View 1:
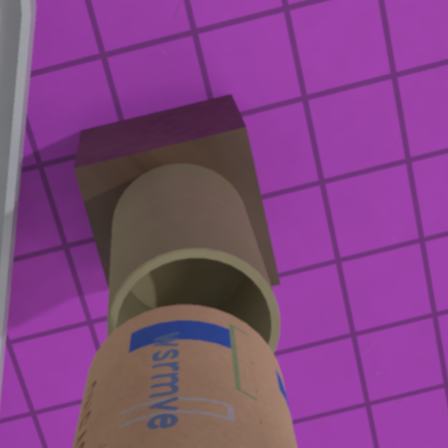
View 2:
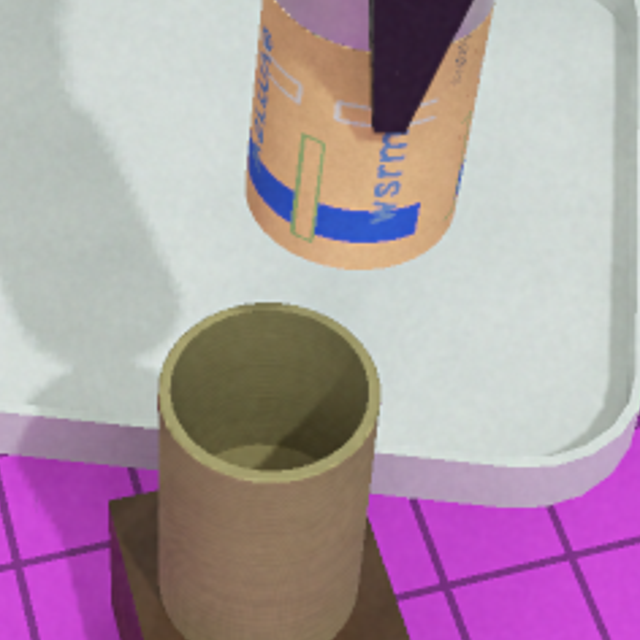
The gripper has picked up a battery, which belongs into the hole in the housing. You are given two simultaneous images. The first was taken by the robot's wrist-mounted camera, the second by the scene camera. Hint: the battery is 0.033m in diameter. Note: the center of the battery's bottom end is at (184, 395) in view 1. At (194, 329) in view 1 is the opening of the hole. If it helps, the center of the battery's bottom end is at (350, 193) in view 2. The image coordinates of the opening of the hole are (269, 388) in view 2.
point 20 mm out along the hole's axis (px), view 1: (200, 376)
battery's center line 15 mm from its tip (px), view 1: (184, 444)
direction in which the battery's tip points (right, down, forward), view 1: [0.00, -0.30, 0.95]
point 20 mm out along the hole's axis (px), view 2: (274, 315)
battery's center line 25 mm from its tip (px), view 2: (367, 76)
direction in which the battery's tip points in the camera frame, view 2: [-0.11, 0.71, 0.70]
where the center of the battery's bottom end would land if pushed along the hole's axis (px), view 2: (334, 366)
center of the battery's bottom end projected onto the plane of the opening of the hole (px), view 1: (173, 282)
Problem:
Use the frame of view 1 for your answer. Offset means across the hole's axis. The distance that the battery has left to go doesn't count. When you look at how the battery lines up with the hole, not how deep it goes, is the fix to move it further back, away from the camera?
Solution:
Yes
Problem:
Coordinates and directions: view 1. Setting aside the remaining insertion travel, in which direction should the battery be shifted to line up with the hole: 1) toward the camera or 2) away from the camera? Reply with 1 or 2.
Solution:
2
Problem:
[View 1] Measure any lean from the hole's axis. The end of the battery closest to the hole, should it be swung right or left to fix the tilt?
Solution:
It should be swung left.
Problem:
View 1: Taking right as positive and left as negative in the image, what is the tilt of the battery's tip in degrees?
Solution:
2.8°
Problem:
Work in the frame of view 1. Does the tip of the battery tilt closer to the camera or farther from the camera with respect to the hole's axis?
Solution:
farther
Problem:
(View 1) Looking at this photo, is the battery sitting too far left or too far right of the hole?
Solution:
It's sitting too far left.
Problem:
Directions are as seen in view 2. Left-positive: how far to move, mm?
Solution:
10.7 mm
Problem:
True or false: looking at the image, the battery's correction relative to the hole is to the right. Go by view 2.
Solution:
False
